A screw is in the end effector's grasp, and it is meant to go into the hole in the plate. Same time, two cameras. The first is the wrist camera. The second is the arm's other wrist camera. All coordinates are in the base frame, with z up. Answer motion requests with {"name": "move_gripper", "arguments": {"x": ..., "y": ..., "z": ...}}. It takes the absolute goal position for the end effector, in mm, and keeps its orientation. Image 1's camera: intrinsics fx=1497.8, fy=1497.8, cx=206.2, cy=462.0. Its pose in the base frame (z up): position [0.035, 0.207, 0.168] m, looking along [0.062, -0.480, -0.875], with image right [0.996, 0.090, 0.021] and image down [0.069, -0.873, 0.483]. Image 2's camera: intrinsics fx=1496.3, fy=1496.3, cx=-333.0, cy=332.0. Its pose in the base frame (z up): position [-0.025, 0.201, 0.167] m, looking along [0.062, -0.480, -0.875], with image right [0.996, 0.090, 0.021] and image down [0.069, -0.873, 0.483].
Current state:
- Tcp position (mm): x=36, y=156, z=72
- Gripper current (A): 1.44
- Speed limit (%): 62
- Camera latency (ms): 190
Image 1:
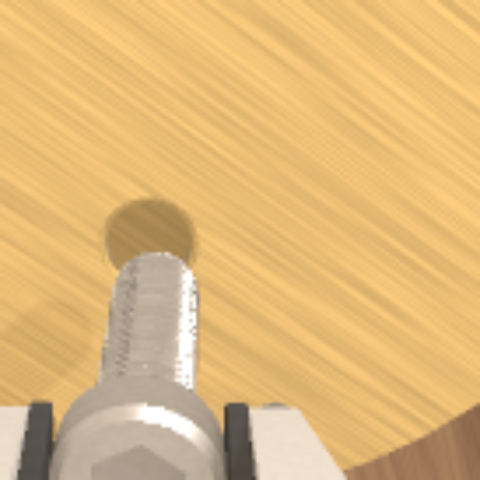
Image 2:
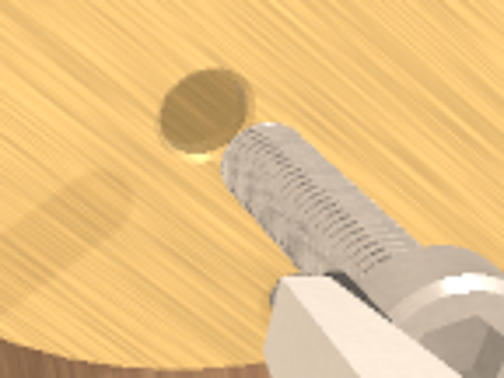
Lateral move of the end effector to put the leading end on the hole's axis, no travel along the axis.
{"name": "move_gripper", "arguments": {"x": 35, "y": 156, "z": 72}}
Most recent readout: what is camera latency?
190 ms
